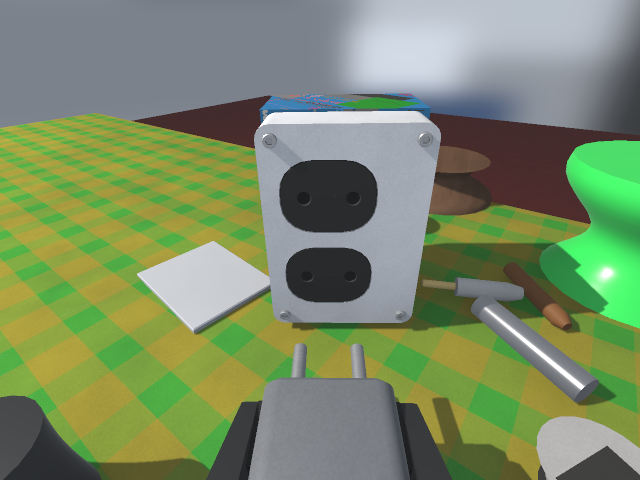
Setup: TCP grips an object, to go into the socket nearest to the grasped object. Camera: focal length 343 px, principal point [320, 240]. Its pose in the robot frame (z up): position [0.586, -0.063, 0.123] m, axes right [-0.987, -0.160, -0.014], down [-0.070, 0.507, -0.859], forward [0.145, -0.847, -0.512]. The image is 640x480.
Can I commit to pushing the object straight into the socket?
Yes. It's lined up and straight, so guide it straight in.

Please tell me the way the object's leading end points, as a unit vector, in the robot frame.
[0.14, -0.99, 0.00]

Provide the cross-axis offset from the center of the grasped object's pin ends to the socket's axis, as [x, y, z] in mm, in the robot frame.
[0.1, 0.0, -0.2]

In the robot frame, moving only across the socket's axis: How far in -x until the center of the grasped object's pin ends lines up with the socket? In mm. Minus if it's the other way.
-0.1
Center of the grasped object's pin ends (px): [328, 346]
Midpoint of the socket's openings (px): [328, 276]
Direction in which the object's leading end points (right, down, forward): [0.02, -0.51, 0.86]
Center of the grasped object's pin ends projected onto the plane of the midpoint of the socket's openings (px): [328, 276]
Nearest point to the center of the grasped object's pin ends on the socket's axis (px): [328, 347]
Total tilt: 0 deg
